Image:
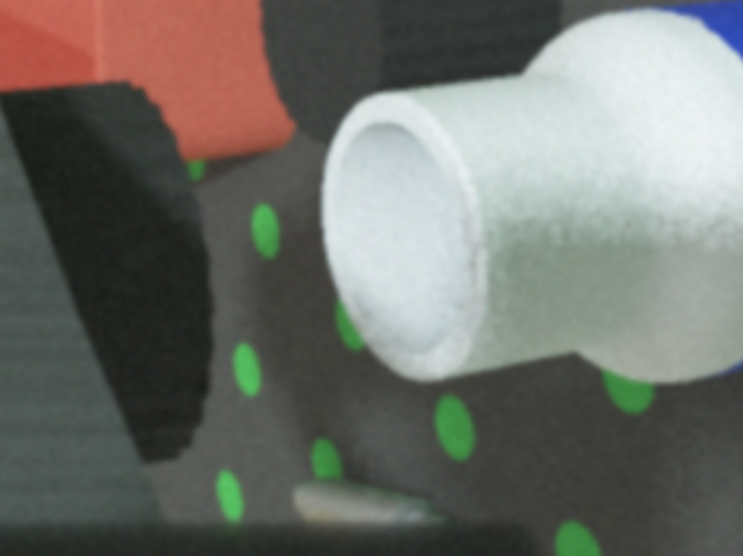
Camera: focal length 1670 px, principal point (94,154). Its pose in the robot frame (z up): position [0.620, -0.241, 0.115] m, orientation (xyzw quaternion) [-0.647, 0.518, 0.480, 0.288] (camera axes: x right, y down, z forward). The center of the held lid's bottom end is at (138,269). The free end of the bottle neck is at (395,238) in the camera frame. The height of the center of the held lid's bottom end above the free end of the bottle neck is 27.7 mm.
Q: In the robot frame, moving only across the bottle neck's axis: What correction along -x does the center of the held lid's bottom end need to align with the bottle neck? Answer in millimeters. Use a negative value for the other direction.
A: 1.3
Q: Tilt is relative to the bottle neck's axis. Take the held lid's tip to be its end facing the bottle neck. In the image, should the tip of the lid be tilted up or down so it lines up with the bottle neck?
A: up
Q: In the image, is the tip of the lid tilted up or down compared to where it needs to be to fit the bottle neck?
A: down
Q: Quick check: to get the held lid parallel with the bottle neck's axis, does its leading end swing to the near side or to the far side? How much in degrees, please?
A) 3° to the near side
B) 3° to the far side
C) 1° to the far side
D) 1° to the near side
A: B
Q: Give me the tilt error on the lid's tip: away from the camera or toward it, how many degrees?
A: Toward the camera, 3°
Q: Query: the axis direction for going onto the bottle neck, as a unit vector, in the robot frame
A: [0.00, 0.00, -1.00]
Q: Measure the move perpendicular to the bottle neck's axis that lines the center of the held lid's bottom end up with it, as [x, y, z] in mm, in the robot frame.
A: [-1.3, 0.2, 0.0]
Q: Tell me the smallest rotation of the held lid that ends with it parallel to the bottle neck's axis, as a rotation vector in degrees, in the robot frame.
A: [4, -1, 0]
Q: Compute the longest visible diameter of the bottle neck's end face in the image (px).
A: 278 px
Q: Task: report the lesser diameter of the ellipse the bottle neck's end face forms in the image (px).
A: 148 px
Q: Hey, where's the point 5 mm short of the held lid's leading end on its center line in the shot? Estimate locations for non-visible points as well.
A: (86,276)
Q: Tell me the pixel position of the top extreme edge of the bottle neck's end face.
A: (370,102)
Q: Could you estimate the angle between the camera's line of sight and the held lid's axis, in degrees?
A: 70°
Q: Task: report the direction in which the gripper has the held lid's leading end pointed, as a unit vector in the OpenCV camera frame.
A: [0.94, -0.10, 0.32]
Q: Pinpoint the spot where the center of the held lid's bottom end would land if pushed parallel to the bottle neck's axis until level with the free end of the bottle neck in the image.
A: (396,226)
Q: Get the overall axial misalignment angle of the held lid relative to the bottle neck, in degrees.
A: 4°
